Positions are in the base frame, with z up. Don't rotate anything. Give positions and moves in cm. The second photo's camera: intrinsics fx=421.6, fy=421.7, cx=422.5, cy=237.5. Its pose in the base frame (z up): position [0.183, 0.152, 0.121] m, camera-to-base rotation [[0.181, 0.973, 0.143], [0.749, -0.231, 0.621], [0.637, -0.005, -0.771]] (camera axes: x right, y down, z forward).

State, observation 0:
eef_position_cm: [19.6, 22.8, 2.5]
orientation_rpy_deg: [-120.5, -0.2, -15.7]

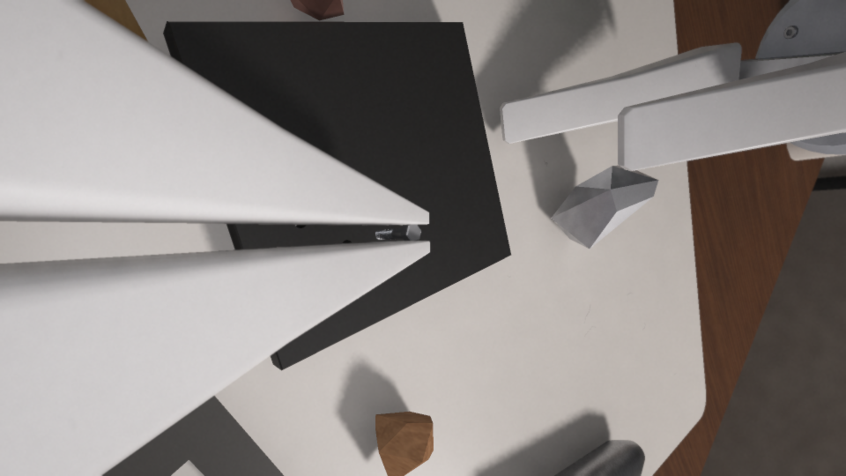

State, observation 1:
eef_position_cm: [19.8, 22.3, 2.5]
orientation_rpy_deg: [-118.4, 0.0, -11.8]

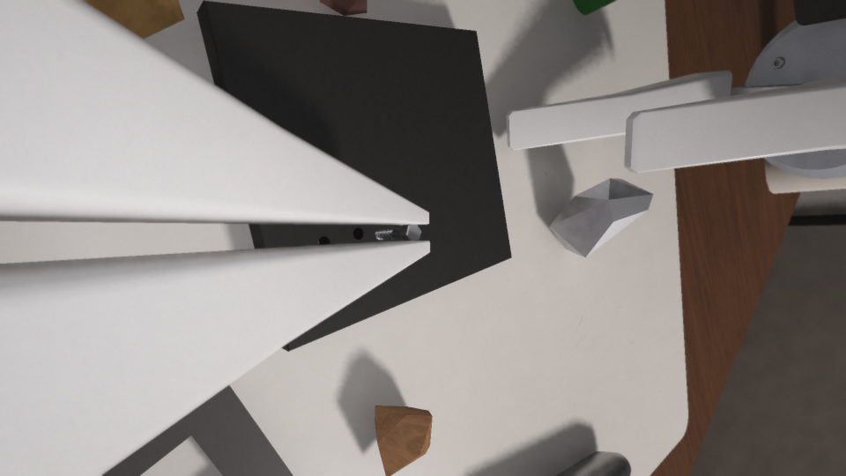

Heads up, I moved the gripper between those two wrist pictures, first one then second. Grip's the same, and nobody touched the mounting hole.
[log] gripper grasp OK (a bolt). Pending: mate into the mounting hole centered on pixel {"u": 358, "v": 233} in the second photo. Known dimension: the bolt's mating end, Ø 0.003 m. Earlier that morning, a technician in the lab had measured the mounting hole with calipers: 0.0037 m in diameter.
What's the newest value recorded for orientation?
[-118.4, 0.0, -11.8]
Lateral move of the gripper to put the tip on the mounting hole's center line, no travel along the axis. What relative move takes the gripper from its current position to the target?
[-0.1, -0.3, 0.0]
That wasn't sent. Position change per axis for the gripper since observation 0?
[0.2, -0.5, 0.0]
